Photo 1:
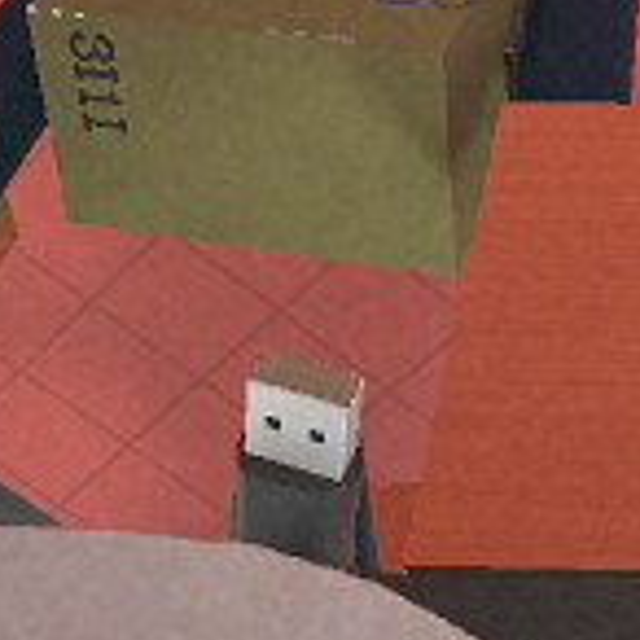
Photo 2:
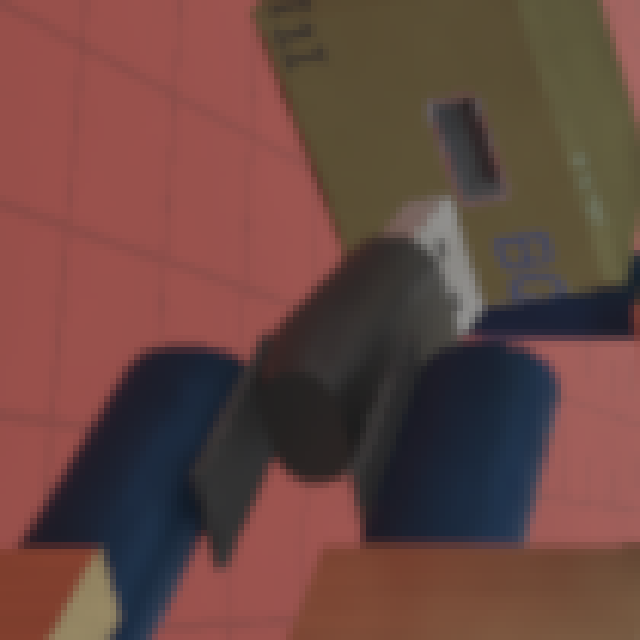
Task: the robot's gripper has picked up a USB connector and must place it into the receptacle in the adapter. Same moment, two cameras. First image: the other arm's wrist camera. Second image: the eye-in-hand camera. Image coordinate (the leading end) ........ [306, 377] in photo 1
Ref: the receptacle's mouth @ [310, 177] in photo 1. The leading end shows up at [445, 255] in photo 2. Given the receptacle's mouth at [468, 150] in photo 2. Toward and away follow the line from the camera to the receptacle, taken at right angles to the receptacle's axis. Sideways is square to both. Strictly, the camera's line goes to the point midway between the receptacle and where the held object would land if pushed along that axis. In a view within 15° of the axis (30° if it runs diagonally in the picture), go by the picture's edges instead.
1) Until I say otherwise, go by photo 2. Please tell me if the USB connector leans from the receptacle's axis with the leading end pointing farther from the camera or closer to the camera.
Farther
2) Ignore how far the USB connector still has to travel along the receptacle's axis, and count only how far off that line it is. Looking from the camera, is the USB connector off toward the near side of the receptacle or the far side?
Near side
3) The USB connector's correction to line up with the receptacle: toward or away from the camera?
Away
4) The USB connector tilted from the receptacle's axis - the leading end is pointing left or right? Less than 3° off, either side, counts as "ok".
Right
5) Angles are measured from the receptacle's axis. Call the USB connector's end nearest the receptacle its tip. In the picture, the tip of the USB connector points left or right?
right
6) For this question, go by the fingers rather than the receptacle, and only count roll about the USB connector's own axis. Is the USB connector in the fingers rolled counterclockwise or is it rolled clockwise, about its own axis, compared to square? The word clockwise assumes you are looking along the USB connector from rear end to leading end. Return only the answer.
Counterclockwise
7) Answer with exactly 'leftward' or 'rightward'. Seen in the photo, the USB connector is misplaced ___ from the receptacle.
rightward
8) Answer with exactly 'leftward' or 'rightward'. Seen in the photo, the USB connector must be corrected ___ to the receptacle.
leftward
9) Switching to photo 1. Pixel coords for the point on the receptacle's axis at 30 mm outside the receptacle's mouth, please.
[332, 385]
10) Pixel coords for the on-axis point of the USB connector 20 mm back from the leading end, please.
[296, 495]
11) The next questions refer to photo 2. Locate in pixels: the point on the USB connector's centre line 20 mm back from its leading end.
[372, 346]
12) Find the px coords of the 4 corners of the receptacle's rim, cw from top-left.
[430, 105], [472, 97], [505, 194], [463, 202]
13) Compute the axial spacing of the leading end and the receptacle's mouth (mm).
24
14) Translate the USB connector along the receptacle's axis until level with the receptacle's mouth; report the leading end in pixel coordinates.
[500, 137]
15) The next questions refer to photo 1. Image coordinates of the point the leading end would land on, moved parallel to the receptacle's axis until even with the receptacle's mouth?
[286, 202]
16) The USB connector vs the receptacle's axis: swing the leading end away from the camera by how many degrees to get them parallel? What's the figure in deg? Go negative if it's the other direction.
+6
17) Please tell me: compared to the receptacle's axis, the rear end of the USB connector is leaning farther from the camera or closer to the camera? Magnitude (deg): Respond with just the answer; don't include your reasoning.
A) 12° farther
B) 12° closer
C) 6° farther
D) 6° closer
C
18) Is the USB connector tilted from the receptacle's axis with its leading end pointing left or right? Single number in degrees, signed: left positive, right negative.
-8
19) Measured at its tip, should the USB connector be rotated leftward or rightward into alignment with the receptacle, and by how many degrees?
Leftward, 8°
